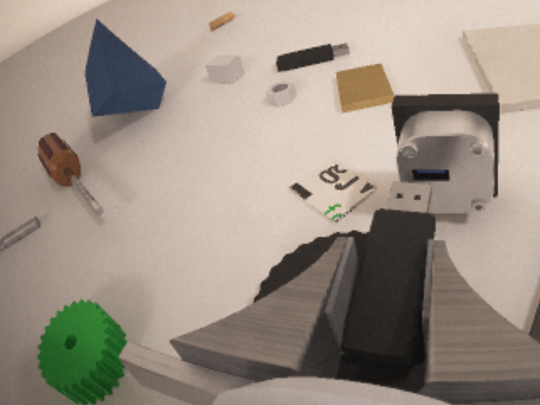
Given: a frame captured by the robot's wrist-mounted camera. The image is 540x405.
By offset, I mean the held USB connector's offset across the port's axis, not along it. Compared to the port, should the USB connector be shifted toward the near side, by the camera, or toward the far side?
Toward the far side, 5 mm.

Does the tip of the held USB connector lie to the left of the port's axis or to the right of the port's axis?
Left

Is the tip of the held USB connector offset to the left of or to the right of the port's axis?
Left

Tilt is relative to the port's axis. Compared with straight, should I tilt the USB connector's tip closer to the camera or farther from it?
Farther from the camera.

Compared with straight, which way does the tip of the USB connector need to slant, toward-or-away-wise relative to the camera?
Away from the camera

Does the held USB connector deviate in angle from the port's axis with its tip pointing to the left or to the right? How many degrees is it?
Right, 2°

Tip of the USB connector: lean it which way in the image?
Left

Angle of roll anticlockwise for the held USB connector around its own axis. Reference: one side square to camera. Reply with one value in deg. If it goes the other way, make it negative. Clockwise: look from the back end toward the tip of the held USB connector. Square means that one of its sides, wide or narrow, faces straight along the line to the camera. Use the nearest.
12
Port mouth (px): [430, 175]
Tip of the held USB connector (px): [412, 187]
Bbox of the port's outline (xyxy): [411, 169, 449, 180]
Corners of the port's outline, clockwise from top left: [411, 169], [448, 169], [449, 180], [413, 180]
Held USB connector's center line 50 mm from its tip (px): [379, 343]
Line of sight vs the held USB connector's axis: 50°
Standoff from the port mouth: 0.013 m
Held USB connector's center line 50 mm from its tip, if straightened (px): [386, 336]
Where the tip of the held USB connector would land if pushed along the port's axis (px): [417, 160]
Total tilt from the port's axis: 7°
